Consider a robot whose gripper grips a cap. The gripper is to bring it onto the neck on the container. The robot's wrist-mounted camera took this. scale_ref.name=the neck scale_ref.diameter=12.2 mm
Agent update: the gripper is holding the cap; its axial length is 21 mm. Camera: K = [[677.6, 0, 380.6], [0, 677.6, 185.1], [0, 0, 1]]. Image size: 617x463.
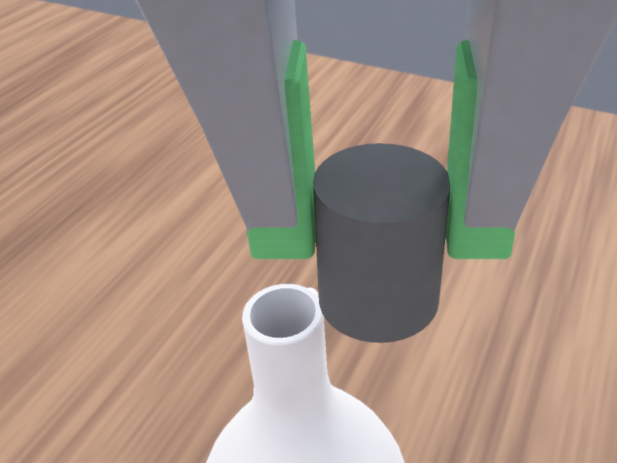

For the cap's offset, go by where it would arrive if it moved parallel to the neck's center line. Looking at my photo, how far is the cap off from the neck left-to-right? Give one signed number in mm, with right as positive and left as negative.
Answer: +14 mm
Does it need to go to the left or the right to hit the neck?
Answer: left
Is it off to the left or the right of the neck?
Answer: right
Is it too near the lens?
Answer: Yes
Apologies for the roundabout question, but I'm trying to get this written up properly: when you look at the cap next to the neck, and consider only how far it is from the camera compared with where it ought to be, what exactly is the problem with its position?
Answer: It's too close to the camera
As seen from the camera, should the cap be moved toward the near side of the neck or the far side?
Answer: far
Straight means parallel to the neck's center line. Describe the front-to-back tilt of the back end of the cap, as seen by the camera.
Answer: Leaning away from the camera
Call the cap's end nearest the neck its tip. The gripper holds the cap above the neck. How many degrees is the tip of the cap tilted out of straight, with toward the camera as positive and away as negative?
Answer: +2°
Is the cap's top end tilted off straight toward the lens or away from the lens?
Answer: Away from the lens, 2 degrees.
